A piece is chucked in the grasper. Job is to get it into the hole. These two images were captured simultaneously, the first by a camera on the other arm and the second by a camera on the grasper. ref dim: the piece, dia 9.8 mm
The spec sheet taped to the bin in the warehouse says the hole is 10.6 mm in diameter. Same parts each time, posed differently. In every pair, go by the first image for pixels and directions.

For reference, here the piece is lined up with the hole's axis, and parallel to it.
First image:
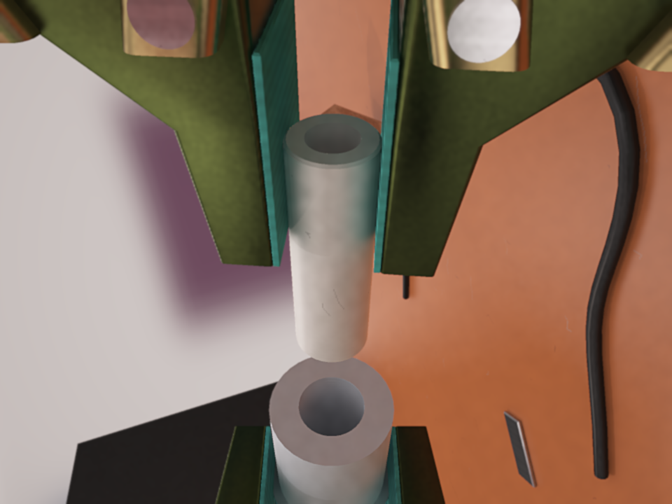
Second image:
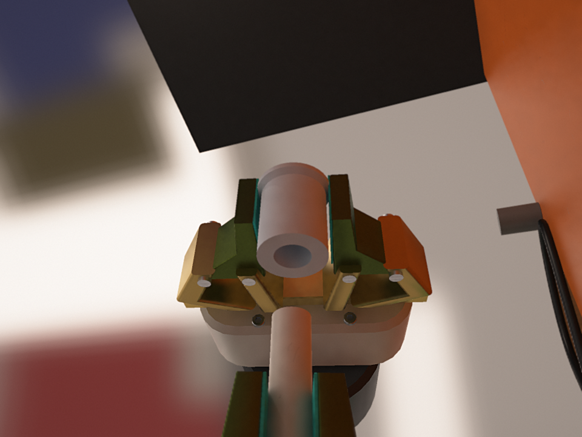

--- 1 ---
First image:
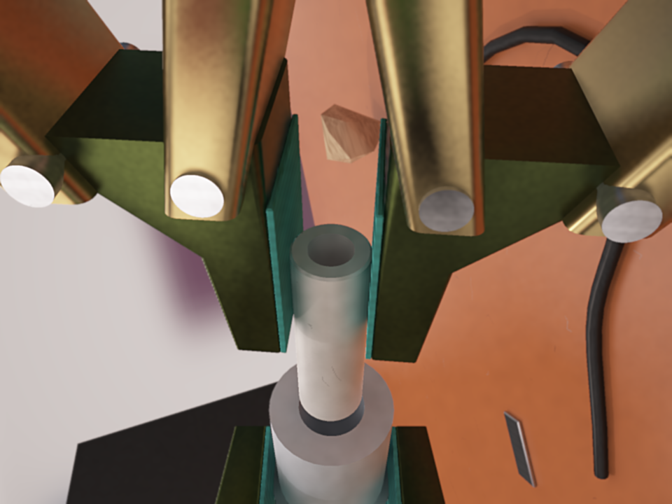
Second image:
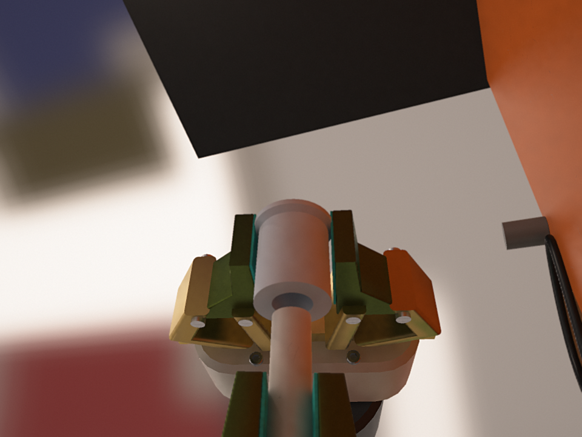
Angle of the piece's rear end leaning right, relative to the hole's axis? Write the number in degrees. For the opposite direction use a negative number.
0

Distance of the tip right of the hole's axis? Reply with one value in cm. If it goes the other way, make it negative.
-0.02
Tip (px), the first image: (330, 392)

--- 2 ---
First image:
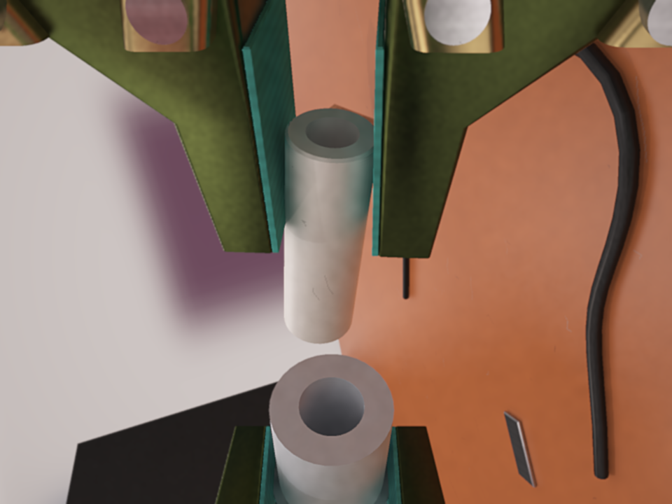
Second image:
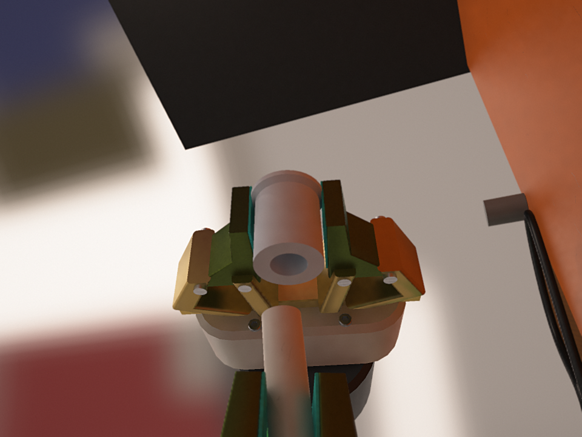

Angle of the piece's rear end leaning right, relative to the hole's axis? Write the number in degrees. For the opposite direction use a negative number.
4

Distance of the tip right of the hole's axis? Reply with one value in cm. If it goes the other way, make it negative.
-0.19
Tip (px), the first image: (318, 315)

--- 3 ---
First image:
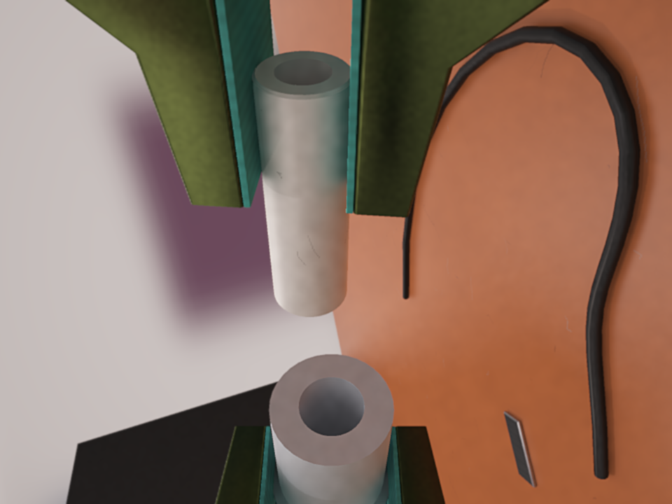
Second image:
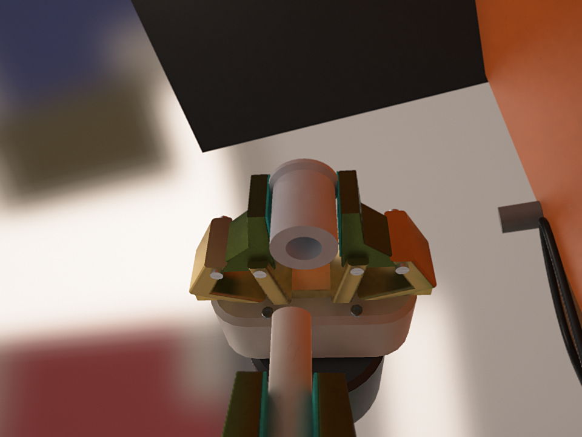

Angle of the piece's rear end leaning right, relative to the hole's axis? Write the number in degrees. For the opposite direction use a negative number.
0

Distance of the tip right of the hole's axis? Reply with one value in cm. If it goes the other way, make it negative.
-0.28
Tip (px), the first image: (310, 288)
